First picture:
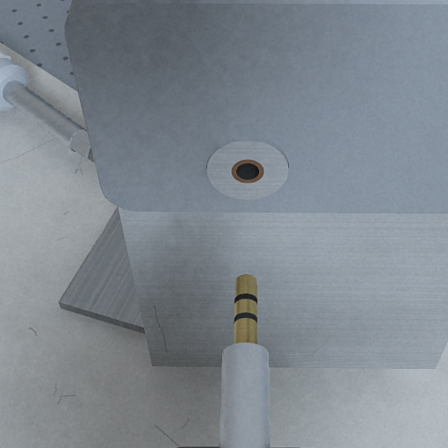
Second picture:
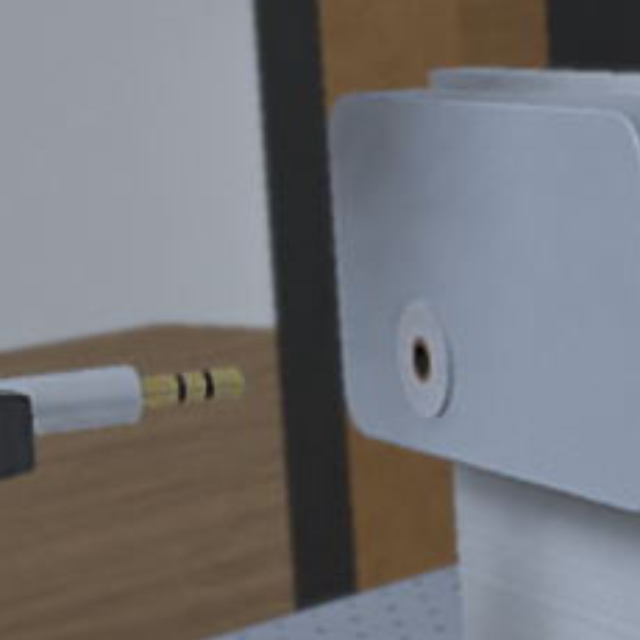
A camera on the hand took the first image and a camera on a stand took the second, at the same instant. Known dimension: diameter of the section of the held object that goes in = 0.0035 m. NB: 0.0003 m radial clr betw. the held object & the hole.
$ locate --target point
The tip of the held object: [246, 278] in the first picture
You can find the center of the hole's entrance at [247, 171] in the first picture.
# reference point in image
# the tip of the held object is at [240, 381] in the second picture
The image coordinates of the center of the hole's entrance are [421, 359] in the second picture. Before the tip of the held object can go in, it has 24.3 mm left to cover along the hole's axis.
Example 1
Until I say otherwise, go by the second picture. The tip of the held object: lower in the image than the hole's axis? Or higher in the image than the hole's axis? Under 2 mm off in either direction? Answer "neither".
neither

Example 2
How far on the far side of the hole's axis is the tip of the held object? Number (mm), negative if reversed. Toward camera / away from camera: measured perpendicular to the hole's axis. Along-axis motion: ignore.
0.1

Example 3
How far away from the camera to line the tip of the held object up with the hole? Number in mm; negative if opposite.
-0.1
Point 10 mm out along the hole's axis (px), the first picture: [247, 212]
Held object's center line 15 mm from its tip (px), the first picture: [245, 360]
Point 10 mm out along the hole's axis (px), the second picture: [348, 368]
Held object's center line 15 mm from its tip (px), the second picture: [123, 394]
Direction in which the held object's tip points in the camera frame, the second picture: [0.85, -0.13, 0.51]
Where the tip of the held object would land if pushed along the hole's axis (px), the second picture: [421, 359]
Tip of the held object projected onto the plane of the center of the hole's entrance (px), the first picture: [247, 171]
